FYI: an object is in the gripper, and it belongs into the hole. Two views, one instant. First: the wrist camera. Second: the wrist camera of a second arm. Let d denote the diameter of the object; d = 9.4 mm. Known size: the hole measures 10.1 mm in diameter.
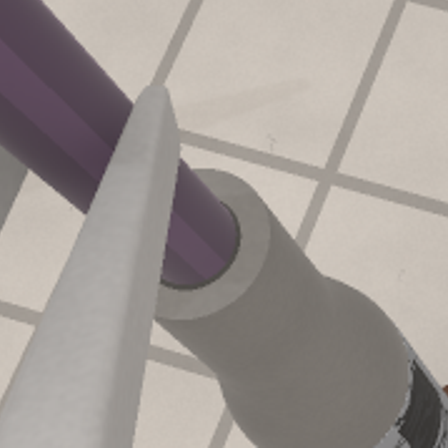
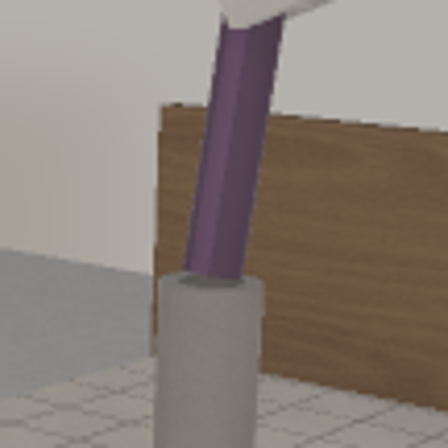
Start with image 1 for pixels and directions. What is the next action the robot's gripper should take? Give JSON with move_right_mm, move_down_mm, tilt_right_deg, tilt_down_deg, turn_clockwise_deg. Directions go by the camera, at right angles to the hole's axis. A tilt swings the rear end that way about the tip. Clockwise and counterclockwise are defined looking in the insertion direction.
{"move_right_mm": -0.1, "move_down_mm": 0.0, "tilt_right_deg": -5, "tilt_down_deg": -5, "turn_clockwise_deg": 0}
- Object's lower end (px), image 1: [189, 239]
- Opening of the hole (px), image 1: [192, 242]
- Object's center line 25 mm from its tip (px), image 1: [130, 181]
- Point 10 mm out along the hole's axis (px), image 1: [163, 212]
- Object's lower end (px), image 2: [212, 272]
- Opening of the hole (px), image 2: [211, 281]
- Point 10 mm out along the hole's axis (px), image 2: [214, 217]
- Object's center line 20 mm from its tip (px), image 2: [233, 144]
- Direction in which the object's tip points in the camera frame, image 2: [-0.15, 0.97, 0.19]
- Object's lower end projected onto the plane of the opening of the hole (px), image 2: [211, 281]
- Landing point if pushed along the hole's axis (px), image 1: [193, 243]
